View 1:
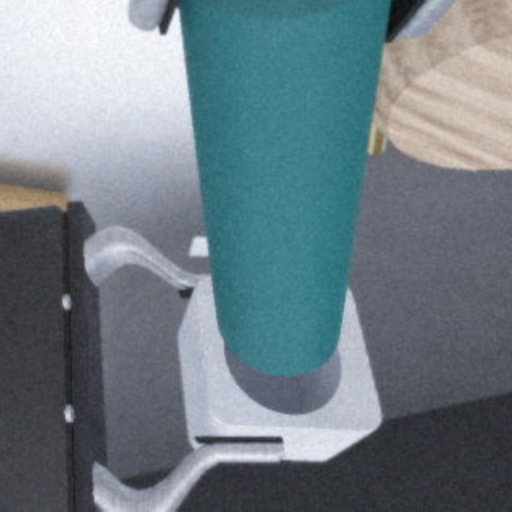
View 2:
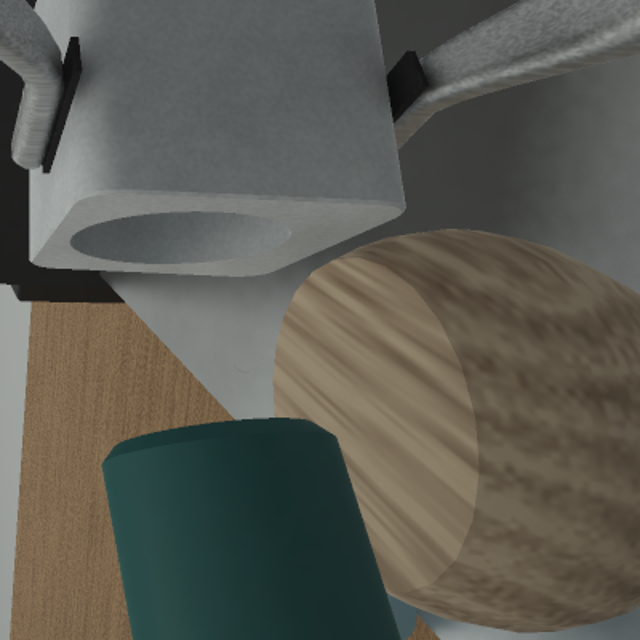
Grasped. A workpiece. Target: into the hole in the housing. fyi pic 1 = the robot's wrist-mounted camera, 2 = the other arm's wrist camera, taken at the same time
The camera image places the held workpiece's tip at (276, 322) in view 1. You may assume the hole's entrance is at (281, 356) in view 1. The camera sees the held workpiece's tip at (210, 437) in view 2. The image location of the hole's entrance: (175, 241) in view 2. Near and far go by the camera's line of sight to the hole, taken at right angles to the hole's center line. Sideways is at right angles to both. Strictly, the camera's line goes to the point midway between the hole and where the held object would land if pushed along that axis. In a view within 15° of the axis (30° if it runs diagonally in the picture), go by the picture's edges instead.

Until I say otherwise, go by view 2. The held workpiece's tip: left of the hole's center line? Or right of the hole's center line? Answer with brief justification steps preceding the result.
Tip at (210, 437), hole at (175, 241)
Gap along the axis ≈ 28.6 mm
Pushed straight in, it lands at (195, 229)
Its miss has a component of 21.2 px right
Scale that way ≈ 7.22 px/mm
Offset = 21.2 / 7.22 = 2.9 mm
Answer: right

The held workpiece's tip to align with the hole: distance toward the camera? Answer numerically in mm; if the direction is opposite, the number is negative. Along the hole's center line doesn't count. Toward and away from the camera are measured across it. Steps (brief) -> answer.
View 2: tip at (210, 437), hole at (175, 241)
View 1: tip at (276, 322), hole at (281, 356)
Let g be the gap along the axis, d the offset away from view 2's camera, and s the offset to the right in view 2
s ≈ 2.9 mm
In view 2 it looks 26.1 mm out along the axis: 0.97 g + 0.25 d = 26.1
In view 1 it looks 5.9 mm out along the axis: 0.35 g + 0.84 d + 0.42 s = 5.9
Solving: g = 28.5 mm, d = -6.3 mm
Answer: -6.3

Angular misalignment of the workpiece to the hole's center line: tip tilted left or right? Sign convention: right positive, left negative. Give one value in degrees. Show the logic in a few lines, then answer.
Tip at (210, 437)
20 mm back along its center line: (251, 608)
If it were straight, that would be at (221, 605)
The difference has a component of 30.0 px right
At about 8.97 px/mm, that's 30.0 / 8.97 = 3.3 mm
Its back end leans asin(3.3 / 20) = 9° that way, so its tip points left
Answer: -9

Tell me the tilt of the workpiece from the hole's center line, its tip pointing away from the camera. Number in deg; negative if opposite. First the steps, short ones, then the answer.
If it were straight, the workpiece would be seen about 89° from end-on
It's seen about 82° from end-on
Its back end leans 89 - 82 = 7° toward the camera, so its tip points away from the camera
Answer: 7

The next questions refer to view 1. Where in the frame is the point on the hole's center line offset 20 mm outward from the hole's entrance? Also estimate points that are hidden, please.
(298, 335)

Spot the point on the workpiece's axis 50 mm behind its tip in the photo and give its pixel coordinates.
(277, 221)

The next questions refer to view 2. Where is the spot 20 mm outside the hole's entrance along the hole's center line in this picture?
(183, 375)

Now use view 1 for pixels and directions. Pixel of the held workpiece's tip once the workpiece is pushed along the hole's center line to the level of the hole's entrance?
(255, 353)

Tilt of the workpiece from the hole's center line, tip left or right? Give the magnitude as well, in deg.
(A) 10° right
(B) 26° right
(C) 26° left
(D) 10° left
A

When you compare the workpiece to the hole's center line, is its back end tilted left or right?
left

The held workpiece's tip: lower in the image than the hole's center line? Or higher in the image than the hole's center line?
higher

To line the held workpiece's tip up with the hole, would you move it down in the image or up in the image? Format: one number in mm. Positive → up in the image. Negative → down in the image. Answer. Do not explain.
-0.9
